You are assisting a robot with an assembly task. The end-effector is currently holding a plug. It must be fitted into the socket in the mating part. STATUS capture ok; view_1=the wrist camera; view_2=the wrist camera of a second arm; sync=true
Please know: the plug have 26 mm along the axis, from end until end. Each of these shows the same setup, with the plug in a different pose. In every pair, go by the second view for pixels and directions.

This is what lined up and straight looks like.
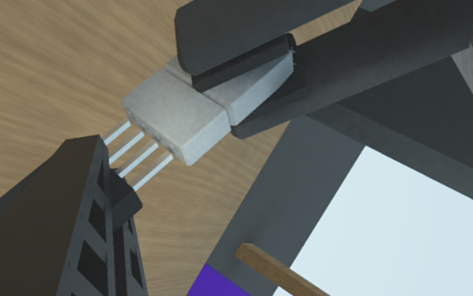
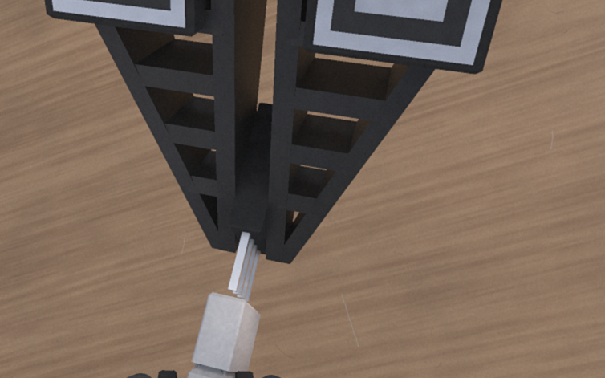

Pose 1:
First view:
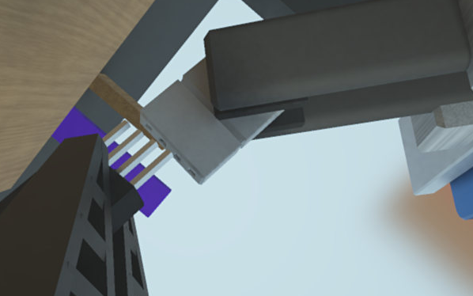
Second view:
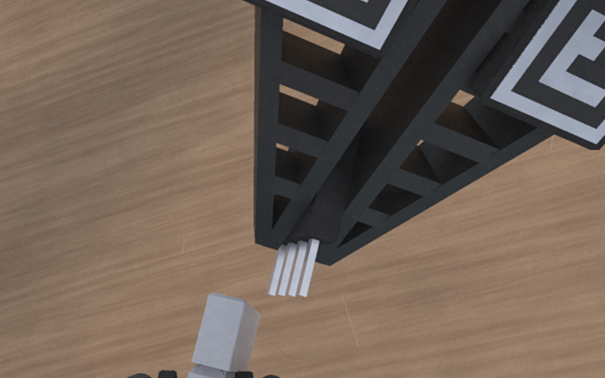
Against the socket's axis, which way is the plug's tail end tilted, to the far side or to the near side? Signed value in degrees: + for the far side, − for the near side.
-1
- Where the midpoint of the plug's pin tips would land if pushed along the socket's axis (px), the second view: (280, 314)
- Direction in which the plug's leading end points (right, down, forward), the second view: [-0.25, 0.94, -0.24]

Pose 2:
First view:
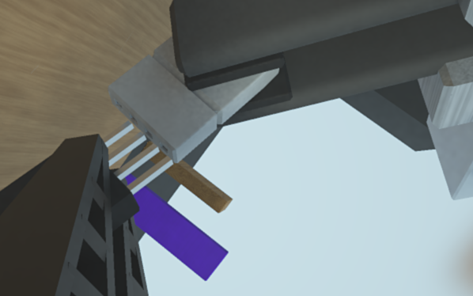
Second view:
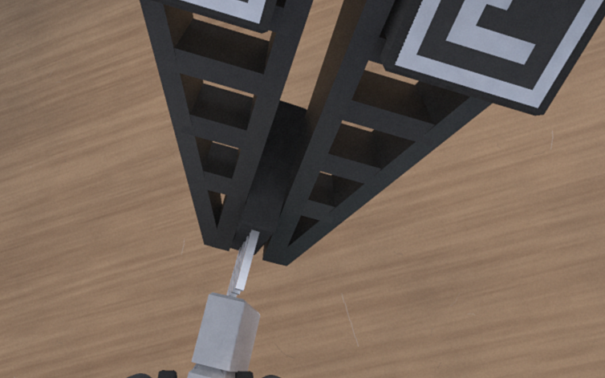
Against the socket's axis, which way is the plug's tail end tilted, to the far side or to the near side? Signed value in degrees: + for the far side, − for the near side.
3
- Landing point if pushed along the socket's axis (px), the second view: (232, 300)
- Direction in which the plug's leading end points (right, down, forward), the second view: [-0.26, 0.91, -0.32]

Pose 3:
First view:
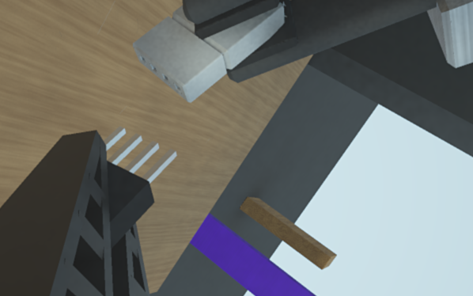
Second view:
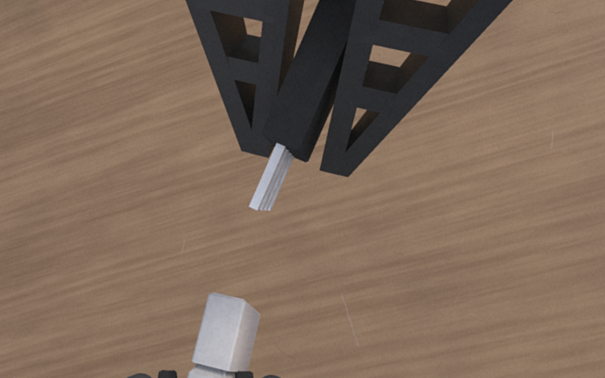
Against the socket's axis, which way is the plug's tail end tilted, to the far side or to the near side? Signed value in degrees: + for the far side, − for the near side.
-18
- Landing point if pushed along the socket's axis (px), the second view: (240, 294)
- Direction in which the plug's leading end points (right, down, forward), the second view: [-0.40, 0.91, 0.05]
